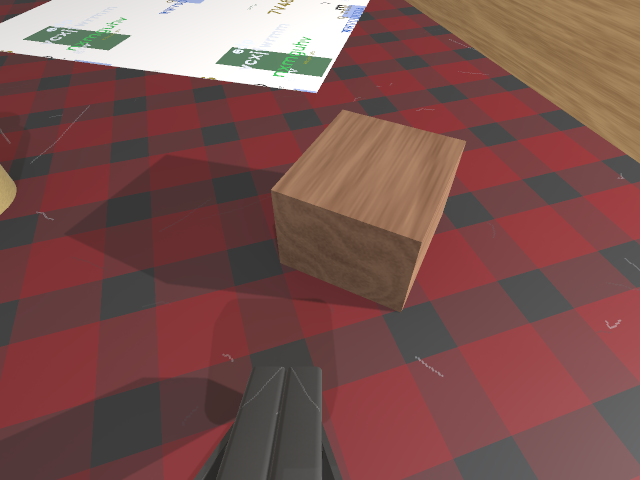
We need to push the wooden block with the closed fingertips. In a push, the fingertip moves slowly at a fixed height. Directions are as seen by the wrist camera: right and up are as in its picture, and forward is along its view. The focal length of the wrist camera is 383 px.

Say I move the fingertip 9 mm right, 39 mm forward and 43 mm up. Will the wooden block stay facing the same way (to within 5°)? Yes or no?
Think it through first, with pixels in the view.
The push goes from [287, 382] to [319, 234].
In the view, it goes mostly up.
The center of mass is at [369, 204]. Projected to the push's height, it's at [368, 216].
The push's line passes left of the center of mass.
Pushing up, left of the center of mass, turns it clockwise.
Answer: No

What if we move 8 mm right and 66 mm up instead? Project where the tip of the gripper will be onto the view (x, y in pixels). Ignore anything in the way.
[313, 150]

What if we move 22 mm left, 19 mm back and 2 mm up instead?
[187, 401]
